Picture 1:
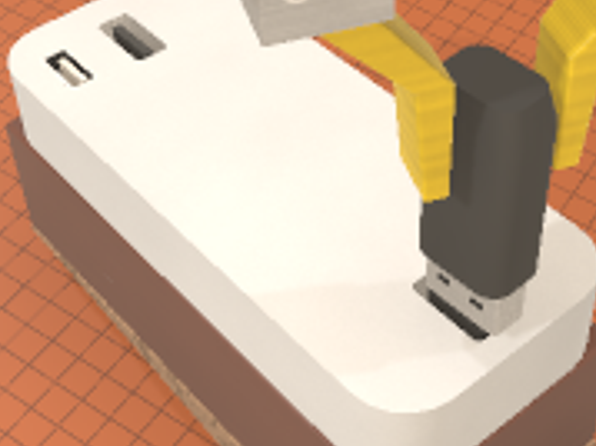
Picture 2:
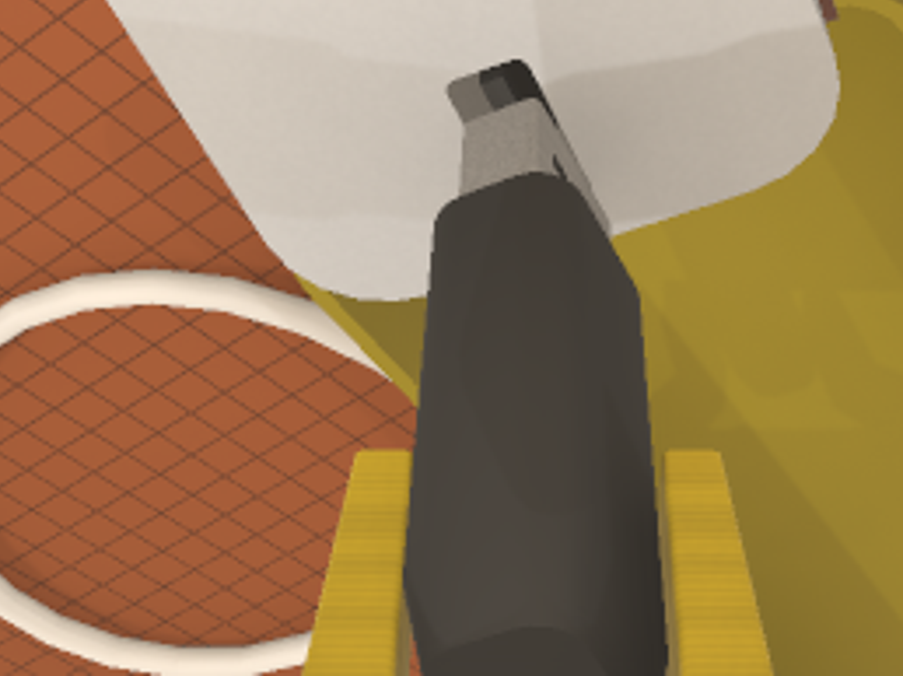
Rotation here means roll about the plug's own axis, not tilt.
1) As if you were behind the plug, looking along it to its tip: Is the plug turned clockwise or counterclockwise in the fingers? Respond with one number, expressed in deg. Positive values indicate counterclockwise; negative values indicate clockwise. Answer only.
+25.0
